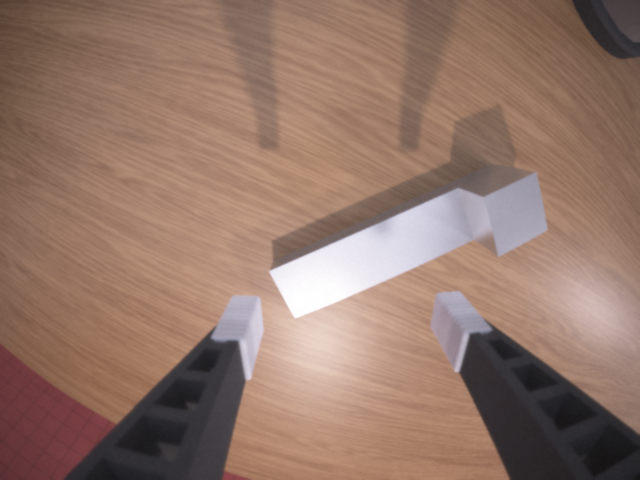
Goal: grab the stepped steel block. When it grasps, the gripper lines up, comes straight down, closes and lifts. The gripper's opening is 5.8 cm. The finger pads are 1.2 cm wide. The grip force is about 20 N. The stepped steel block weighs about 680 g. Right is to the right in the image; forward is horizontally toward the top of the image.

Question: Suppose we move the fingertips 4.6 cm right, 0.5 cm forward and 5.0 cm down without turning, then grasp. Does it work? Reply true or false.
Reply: false

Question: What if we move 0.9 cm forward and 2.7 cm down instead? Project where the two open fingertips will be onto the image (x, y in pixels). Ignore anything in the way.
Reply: (271, 261) and (414, 259)

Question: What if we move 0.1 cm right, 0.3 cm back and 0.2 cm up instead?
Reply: (265, 325) and (436, 320)
